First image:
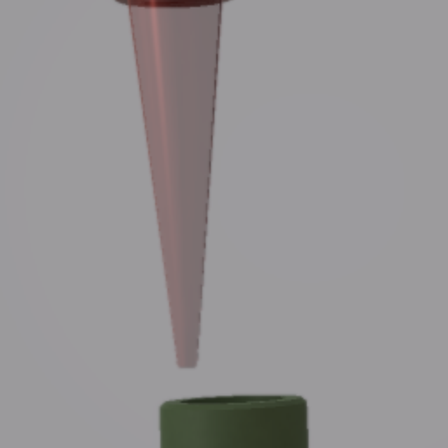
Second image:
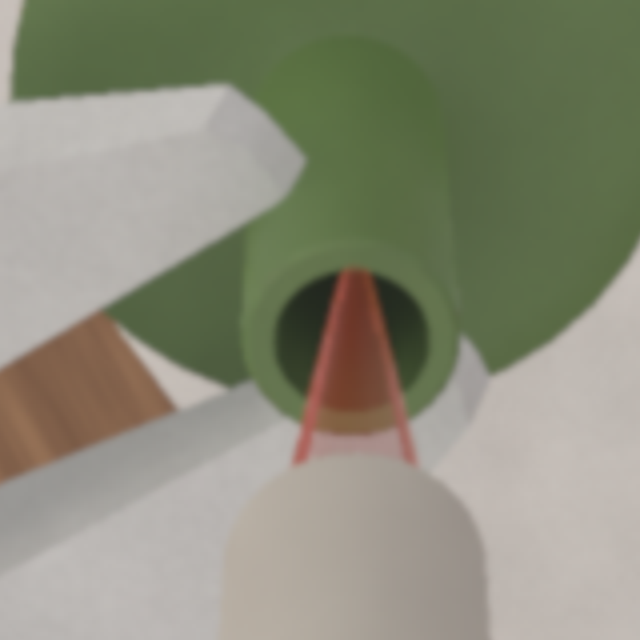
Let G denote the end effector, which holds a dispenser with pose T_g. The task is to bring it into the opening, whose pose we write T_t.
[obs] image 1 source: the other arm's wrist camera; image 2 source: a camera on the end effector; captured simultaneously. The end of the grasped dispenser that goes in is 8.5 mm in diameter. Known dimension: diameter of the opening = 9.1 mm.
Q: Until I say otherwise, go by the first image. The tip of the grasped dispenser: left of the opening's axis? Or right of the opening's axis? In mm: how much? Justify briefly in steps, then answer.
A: Tip at [187, 366], opening at [233, 399]
Gap along the axis ≈ 2.8 mm
Pushed straight in, it lands at [188, 398]
Its miss has a component of 44.7 px left
Scale that way ≈ 11.53 px/mm
Offset = 44.7 / 11.53 = 3.9 mm
=> left, 3.9 mm
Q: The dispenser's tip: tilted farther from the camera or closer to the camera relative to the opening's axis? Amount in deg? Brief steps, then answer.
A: Tip at [187, 366]
30 mm back along its center line: [176, 29]
If it were straight, that would be at [176, 30]
The difference has a component of 0.9 px closer to the camera
At about 1.88 px/mm, that's 0.9 / 1.88 = 0.5 mm
Its tail end leans asin(0.5 / 30) = 1° that way, so its tip points farther from the camera
=> farther, 1°
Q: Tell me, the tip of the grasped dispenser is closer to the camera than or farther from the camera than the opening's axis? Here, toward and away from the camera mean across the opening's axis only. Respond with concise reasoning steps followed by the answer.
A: The first image: tip at [187, 366], opening at [233, 399]
The second image: tip at [355, 279], opening at [351, 341]
Let g be the gap along the axis, d the offset away from the first image's camera, and s the offset to the right in the first image
s ≈ -3.9 mm
In the first image it looks 3.0 mm out along the axis: 1.0 g + 0.06 d = 3.0
In the second image it looks 0.3 mm across the axis (right is positive): 0.78 d + 0.63 s = 0.3
Solving: g = 2.8 mm, d = 3.5 mm
=> farther
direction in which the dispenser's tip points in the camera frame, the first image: [0.04, 1.00, -0.05]
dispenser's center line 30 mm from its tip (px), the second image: [355, 532]
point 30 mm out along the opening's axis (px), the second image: [357, 592]
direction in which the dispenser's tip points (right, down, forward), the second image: [-0.02, -0.43, 0.90]
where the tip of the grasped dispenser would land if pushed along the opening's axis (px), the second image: [355, 258]
